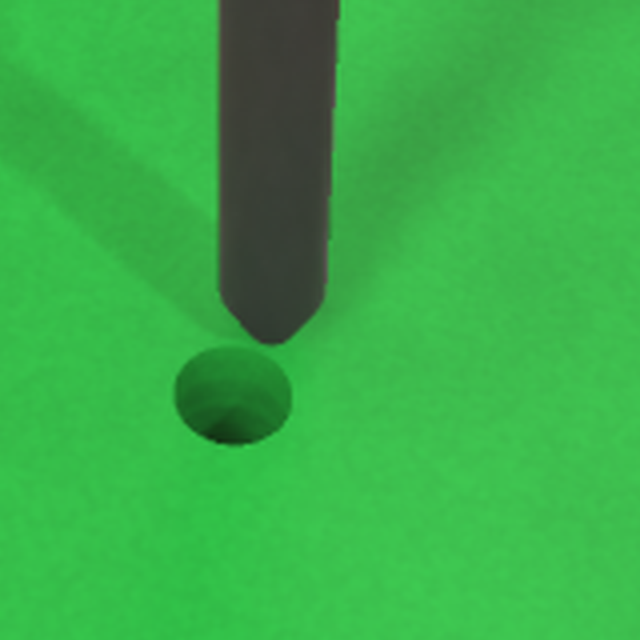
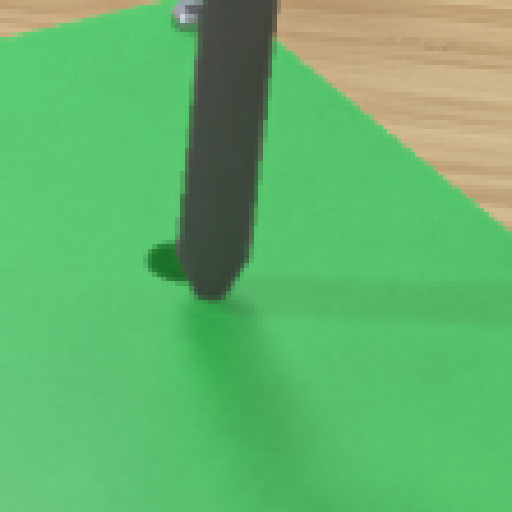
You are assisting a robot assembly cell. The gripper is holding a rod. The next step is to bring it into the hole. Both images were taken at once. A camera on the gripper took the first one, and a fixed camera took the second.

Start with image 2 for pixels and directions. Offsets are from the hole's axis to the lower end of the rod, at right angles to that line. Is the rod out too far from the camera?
No
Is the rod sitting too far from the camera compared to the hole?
No
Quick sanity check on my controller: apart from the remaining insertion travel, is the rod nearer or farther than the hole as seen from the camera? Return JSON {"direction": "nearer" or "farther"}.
{"direction": "nearer"}
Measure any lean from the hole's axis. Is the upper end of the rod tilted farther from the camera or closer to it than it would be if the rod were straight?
farther
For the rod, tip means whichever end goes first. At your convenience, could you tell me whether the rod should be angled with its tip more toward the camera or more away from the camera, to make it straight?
Away
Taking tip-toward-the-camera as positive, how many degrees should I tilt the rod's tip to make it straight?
-2 degrees
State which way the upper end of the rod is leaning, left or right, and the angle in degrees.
Right, 2 degrees
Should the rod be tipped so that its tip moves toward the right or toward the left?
Its tip should move toward the right.
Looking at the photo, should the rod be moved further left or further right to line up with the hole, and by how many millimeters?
Further left, 2.2 mm
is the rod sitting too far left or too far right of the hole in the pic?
too far right
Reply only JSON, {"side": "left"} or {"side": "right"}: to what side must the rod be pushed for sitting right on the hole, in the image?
{"side": "left"}
